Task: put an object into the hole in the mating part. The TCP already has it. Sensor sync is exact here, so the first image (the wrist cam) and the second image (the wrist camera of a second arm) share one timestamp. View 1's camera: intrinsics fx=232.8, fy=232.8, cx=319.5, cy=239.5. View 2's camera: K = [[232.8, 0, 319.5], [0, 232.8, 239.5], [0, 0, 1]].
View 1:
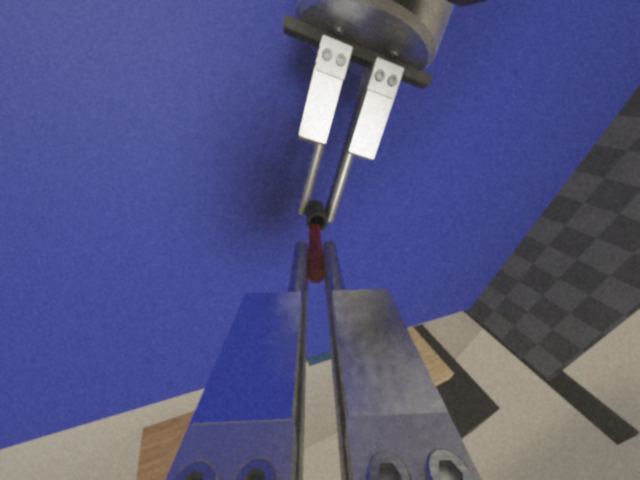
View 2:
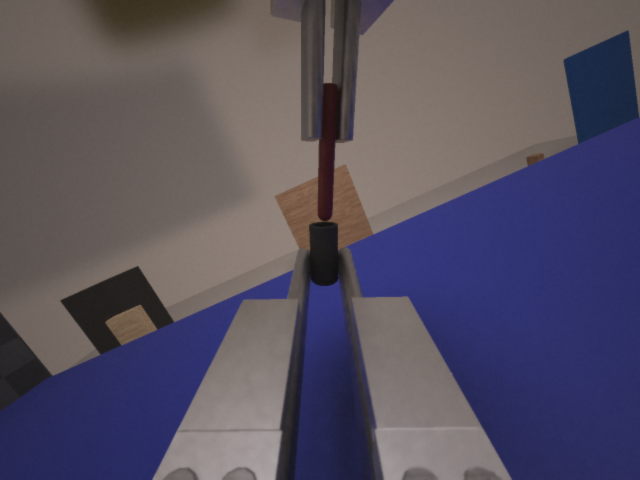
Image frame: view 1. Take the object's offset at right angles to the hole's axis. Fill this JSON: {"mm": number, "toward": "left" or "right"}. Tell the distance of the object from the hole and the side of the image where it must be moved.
{"mm": 2.1, "toward": "right"}

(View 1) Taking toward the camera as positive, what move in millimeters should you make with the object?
3.1 mm

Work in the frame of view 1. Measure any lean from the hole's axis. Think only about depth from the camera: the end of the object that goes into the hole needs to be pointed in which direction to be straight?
Toward the camera

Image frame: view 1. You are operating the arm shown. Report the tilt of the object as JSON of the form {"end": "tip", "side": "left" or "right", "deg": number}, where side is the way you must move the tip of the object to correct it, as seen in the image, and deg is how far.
{"end": "tip", "side": "left", "deg": 2}
